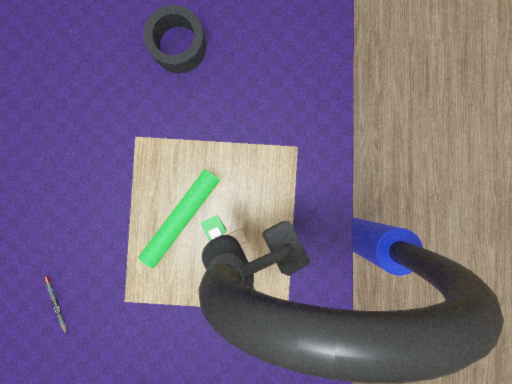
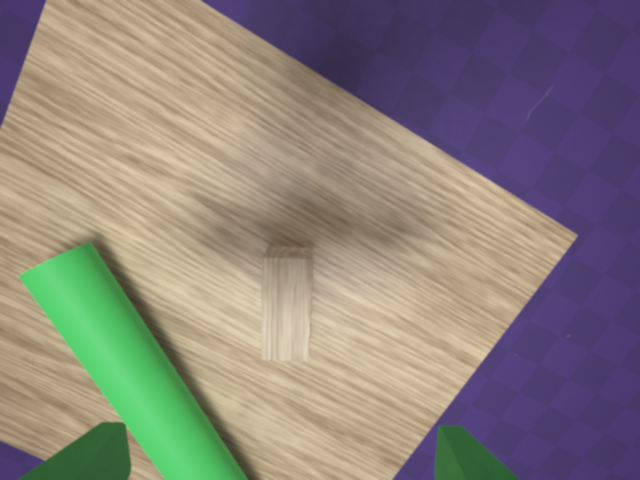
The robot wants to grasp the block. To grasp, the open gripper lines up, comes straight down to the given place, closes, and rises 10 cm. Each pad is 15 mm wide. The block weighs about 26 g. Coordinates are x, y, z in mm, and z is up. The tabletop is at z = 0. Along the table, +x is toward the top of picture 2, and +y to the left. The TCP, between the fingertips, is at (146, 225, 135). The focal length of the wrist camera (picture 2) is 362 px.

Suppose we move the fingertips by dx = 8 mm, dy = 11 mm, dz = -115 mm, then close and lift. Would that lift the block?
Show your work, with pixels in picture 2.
Open fingertips: (214, 272) and (355, 274)
Their height above the table: 20 mm
Way in: clear.
The fingers overlap it by 6 mm from their tips.
Width at the pads: 27 mm
Once gripped, the pads press on it head-on.
Weight: about 26 g
Center of mass: (288, 302), 20 mm horizontally from the middle of where it's gripped
The pads can hold that.
Answer: Yes

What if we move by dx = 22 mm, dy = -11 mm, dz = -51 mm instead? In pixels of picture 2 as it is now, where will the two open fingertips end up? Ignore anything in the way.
(219, 291) and (428, 293)

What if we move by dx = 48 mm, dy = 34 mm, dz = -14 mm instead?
(6, 251) and (302, 253)

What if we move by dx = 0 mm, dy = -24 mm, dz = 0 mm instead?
(221, 446) and (530, 449)

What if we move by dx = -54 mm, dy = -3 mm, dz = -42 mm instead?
(205, 477) and (401, 479)
